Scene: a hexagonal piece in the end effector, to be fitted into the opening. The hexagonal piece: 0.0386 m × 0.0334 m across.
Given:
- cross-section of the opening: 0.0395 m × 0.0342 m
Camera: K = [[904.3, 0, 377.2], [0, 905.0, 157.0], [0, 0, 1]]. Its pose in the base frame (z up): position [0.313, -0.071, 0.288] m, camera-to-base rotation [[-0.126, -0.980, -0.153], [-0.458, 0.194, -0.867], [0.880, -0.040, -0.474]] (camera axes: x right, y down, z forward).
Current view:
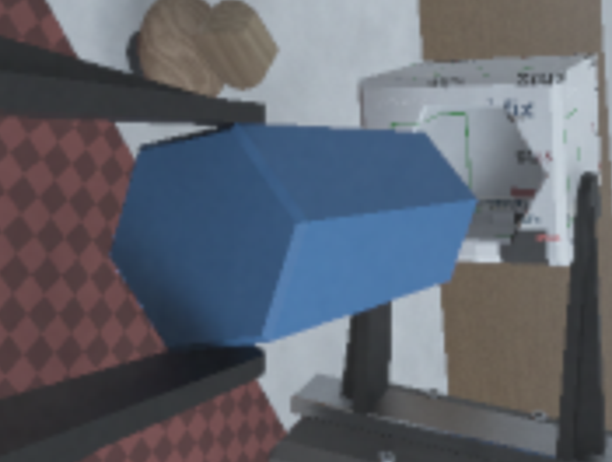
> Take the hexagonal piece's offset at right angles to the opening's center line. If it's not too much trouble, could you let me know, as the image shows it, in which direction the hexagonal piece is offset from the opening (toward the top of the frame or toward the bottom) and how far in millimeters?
Toward the bottom of the frame, 3.2 mm
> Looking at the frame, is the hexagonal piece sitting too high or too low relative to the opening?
Too low
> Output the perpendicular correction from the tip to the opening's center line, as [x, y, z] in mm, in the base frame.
[2.3, -0.6, 7.2]
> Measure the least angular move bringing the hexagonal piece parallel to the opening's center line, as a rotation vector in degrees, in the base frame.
[2, -1, 11]
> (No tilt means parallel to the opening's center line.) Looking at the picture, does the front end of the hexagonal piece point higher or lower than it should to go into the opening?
lower
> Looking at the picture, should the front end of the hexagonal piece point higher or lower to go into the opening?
higher
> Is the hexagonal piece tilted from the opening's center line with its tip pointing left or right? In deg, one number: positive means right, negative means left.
4
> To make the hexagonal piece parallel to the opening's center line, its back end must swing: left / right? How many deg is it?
Right, 4°
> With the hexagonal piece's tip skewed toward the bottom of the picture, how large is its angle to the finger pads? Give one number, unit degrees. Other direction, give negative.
0
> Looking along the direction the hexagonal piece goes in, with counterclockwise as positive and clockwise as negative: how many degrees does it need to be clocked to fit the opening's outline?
-10°
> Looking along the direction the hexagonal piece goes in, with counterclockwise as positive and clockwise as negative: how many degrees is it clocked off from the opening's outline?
10°
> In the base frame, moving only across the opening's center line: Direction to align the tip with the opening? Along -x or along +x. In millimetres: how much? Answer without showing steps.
+x, 2.3 mm
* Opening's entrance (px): (467,174)
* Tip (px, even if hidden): (400,212)
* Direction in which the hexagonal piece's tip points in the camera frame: [0.44, 0.00, 0.90]
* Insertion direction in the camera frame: [0.38, -0.19, 0.90]
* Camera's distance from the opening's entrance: 23.1 cm
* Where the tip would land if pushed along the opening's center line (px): (442,184)
